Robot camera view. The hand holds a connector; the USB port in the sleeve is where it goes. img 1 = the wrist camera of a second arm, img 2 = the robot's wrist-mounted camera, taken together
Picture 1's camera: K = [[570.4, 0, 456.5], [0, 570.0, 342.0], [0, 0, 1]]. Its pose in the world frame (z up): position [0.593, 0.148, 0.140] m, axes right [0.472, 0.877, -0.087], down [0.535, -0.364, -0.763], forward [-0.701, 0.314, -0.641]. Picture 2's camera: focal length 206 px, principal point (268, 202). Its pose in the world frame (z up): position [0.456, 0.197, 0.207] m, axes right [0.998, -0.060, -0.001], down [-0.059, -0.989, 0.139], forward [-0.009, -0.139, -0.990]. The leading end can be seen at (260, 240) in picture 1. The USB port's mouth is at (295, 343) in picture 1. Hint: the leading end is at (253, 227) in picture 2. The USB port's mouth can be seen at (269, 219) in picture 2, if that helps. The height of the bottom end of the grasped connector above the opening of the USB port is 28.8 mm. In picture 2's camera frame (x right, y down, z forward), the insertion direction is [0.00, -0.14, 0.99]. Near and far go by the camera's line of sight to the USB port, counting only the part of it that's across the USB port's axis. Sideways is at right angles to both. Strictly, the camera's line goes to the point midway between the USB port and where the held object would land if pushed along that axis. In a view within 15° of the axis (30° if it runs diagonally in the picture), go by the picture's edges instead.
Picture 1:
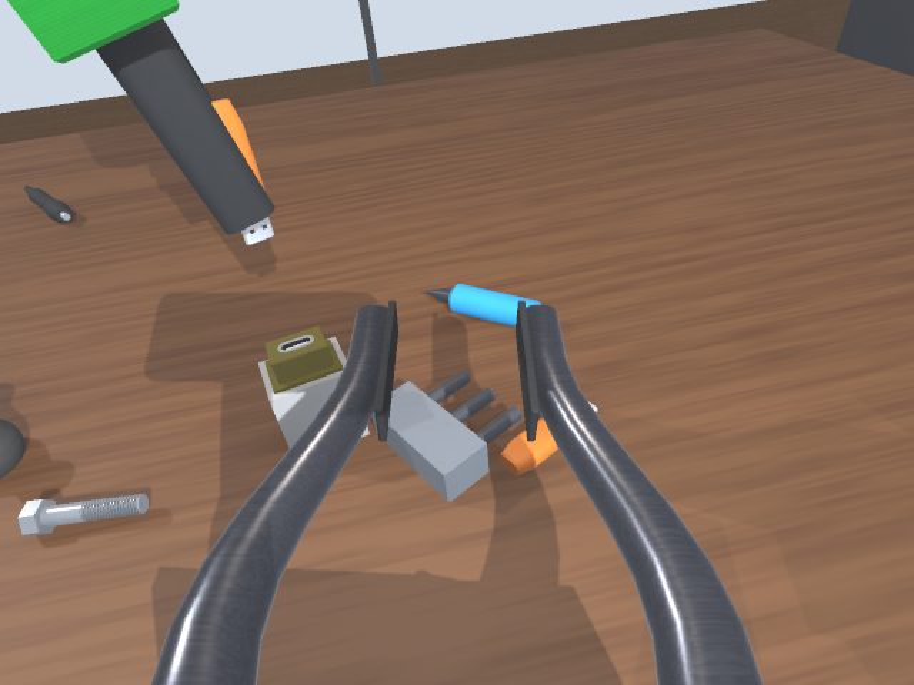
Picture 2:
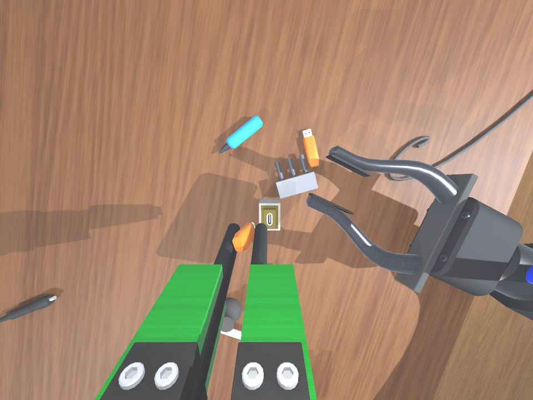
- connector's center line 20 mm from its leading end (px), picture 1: (234, 166)
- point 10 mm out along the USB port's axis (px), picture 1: (286, 316)
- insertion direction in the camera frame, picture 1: [0.09, 0.76, 0.64]
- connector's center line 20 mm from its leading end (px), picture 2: (245, 236)
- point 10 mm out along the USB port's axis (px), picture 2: (269, 222)
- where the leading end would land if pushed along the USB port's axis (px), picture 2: (256, 218)
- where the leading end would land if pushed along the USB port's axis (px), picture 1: (289, 322)
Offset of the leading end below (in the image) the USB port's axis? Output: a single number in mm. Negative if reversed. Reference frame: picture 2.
-1
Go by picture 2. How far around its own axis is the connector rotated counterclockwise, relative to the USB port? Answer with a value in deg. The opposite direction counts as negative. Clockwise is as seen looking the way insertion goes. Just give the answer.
19
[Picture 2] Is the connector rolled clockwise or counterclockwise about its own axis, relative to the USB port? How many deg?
19° counterclockwise
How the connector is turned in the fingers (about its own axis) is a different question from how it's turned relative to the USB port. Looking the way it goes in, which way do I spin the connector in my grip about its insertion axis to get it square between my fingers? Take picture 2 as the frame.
Clockwise
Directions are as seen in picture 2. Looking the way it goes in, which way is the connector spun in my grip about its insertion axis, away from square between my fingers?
Counterclockwise
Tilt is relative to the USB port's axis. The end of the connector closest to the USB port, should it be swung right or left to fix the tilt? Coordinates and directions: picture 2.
It should be swung left.
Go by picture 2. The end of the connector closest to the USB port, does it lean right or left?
It leans right.
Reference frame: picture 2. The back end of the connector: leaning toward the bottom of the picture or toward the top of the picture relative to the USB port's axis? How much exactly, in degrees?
0°
